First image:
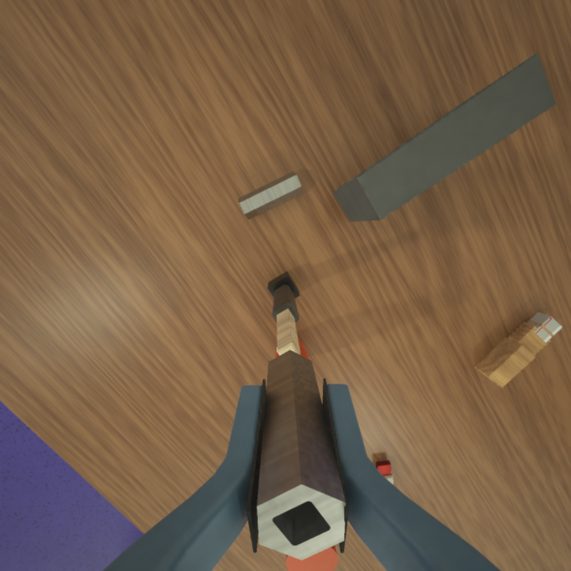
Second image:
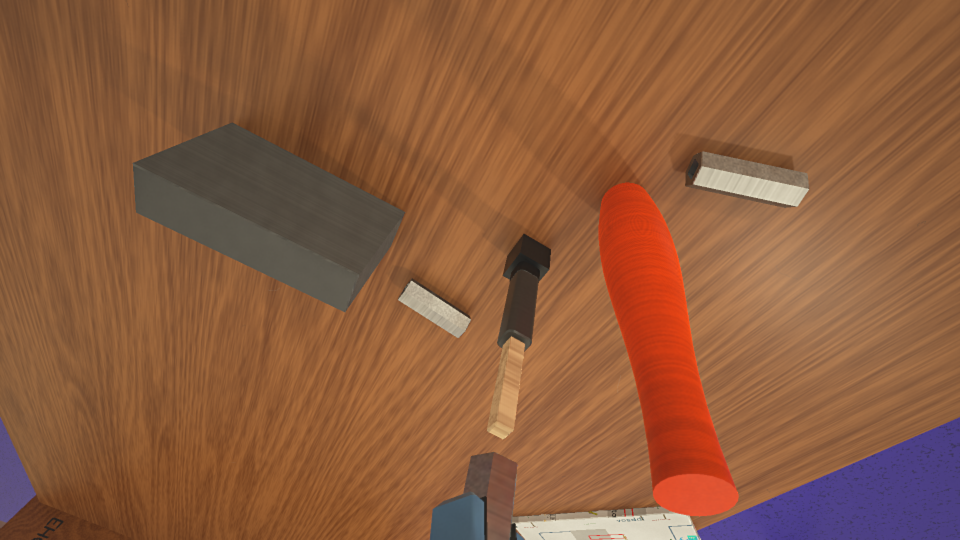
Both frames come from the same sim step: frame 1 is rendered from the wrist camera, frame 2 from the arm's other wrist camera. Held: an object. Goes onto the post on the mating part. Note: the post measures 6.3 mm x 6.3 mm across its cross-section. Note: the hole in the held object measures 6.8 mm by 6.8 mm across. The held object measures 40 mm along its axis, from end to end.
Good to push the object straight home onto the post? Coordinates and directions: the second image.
Yes. It's lined up and straight, so slide it straight on.

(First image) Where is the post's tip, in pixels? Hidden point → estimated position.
x=289, y=354

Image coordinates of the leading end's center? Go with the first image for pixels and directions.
x=290, y=371

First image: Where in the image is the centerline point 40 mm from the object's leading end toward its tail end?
x=301, y=520

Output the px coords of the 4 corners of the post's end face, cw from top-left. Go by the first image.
x=278, y=352, x=291, y=344, x=299, y=356, x=286, y=364

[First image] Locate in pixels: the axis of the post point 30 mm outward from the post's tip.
x=294, y=418

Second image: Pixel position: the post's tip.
x=499, y=432

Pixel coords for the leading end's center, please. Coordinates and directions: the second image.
x=494, y=466

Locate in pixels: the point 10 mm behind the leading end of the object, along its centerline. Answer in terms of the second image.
x=488, y=502

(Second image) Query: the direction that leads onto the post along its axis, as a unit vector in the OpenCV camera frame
[0.18, -0.56, 0.81]

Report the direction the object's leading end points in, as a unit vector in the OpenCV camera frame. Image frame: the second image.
[0.18, -0.56, 0.81]

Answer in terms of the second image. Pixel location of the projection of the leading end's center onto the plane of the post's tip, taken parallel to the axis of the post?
x=499, y=432

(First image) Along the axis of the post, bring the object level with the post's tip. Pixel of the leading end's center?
x=288, y=354
